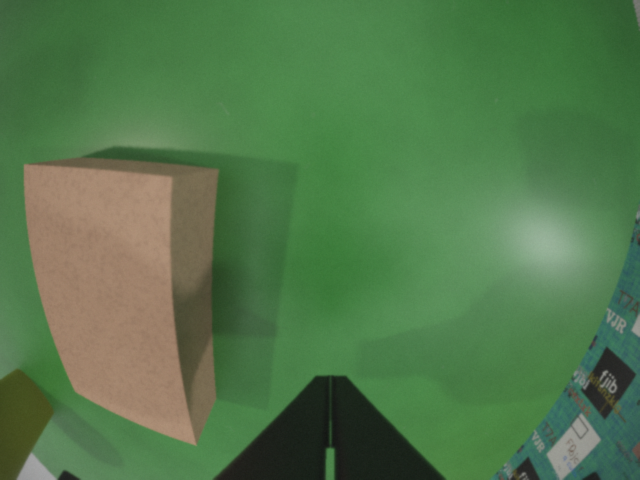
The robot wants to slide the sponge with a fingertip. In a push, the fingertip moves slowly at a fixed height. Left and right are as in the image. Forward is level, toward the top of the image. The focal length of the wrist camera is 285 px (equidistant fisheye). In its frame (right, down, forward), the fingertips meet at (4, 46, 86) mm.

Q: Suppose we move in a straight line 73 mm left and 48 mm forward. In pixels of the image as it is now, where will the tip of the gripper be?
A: (105, 236)

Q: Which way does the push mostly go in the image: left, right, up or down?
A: left

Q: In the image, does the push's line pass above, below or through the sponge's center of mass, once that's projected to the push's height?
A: Above it

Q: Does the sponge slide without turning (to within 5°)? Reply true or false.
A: false

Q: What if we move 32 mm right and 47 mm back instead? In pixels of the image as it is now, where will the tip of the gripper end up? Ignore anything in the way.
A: (401, 447)
